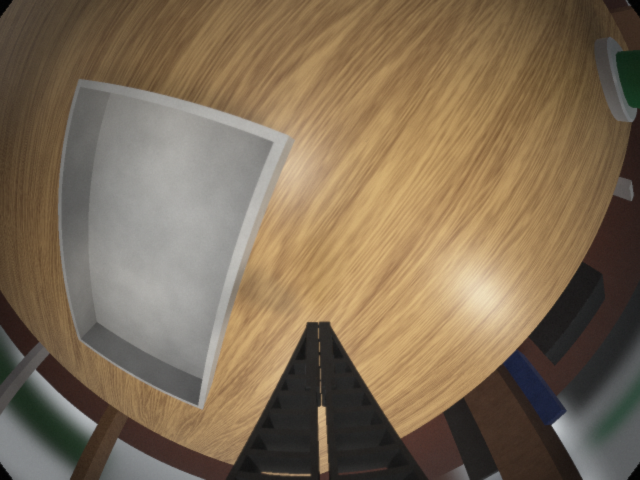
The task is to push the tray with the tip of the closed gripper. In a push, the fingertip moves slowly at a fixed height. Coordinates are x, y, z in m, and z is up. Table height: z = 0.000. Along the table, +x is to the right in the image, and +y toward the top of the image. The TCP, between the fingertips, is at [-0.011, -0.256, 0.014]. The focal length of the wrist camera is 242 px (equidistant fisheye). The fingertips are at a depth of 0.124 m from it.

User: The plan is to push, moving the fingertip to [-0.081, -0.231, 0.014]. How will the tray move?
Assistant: It slides along with almost no turn.
